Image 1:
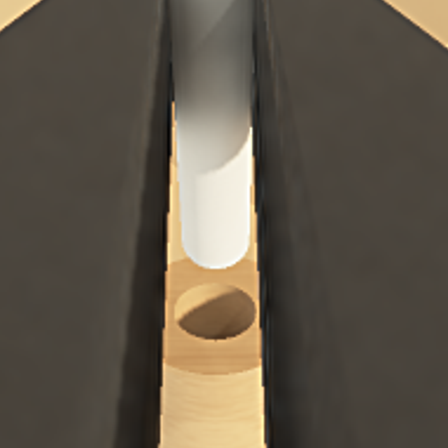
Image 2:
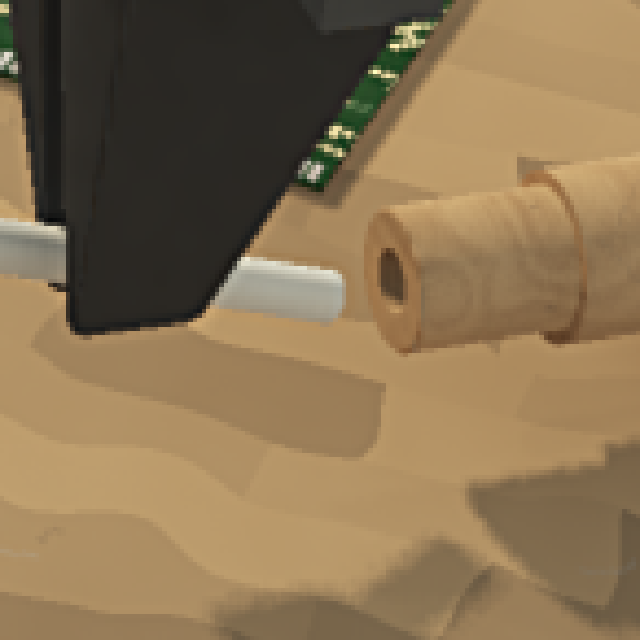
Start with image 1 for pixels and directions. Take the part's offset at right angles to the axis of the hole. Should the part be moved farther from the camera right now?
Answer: No
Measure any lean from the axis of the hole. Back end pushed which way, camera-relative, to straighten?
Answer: Away from the camera.
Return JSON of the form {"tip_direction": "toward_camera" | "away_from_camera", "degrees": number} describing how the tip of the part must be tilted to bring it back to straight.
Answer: {"tip_direction": "toward_camera", "degrees": 20}
